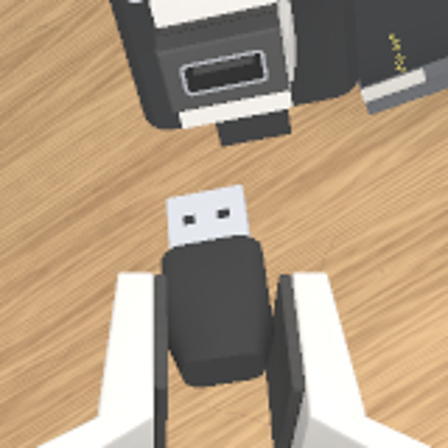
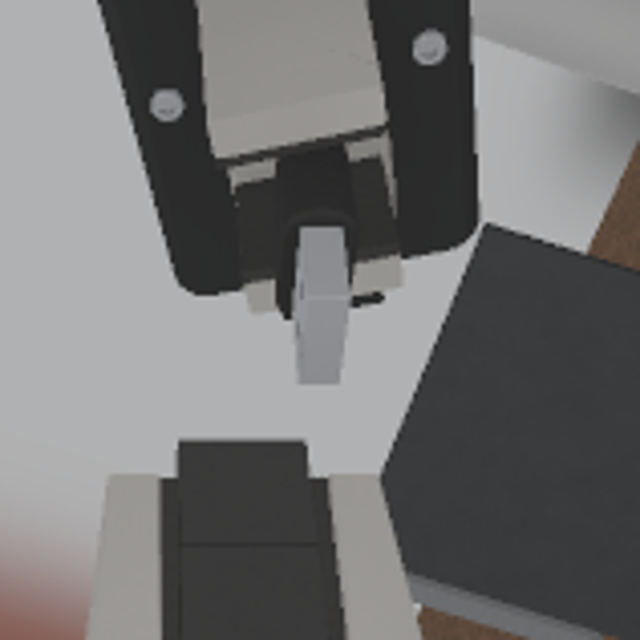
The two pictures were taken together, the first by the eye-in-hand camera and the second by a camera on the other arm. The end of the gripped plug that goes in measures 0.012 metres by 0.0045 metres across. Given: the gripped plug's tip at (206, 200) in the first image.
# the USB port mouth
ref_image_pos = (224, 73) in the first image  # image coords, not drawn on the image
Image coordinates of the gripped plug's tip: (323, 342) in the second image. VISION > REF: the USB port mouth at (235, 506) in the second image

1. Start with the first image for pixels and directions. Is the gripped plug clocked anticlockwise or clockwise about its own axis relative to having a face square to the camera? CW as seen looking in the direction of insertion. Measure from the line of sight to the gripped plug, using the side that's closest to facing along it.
anticlockwise
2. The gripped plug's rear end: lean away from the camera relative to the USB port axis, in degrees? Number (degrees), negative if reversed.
1
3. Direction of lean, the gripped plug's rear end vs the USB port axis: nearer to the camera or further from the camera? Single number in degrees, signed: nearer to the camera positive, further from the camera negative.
-1
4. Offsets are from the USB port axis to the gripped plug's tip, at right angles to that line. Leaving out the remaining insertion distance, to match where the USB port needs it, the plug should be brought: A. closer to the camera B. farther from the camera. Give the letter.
A
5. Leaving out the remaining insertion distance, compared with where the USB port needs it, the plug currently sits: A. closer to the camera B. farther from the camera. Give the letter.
B
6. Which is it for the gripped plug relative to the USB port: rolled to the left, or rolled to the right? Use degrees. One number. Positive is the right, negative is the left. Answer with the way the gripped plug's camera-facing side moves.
1
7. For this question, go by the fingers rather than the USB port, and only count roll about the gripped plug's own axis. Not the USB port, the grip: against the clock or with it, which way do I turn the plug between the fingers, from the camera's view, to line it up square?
with
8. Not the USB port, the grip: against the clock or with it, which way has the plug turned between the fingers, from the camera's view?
against
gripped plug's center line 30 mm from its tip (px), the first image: (221, 355)
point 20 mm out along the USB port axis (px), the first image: (230, 156)
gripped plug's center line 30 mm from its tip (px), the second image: (307, 177)
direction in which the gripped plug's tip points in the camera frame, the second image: [-0.02, 0.78, -0.63]
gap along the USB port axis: 17.8 mm
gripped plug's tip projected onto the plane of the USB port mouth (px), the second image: (340, 468)
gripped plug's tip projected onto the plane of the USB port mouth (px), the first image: (202, 127)
